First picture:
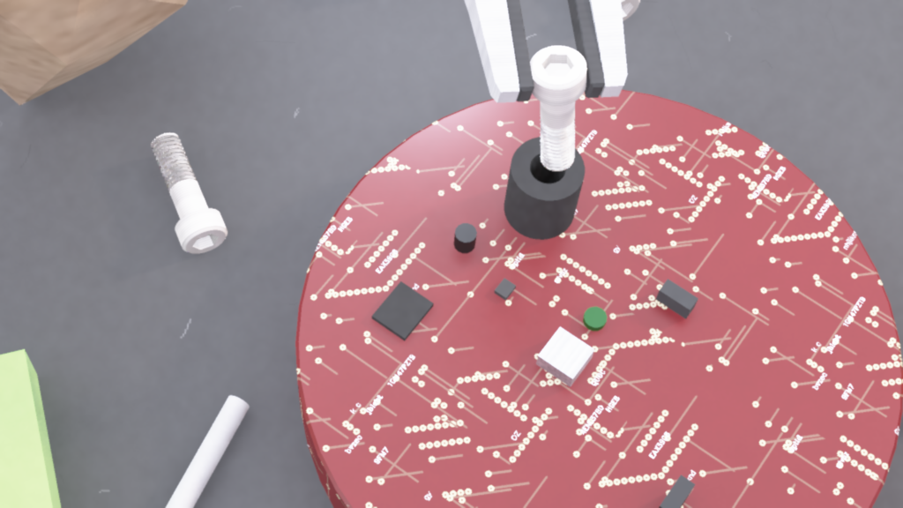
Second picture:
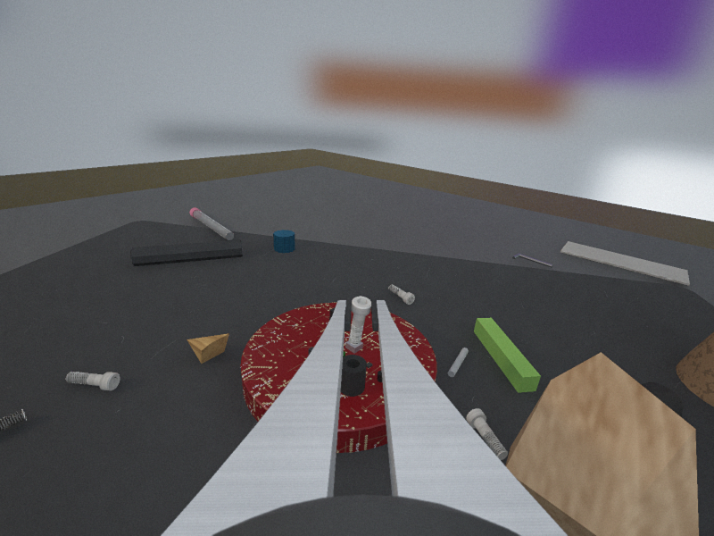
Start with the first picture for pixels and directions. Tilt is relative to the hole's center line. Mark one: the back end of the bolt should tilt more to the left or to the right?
right
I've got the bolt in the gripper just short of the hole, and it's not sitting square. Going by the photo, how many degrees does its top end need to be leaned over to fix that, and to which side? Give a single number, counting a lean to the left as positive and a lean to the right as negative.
-7°
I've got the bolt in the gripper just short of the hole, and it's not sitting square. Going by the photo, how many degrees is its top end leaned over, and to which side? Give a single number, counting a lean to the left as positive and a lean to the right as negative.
7°
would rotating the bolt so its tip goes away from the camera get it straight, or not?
yes
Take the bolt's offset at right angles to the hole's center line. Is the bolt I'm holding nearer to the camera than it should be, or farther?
It's nearer than it should be.
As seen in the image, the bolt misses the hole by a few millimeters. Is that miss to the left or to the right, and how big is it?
To the right, 1.3 mm
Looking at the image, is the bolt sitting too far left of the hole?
No
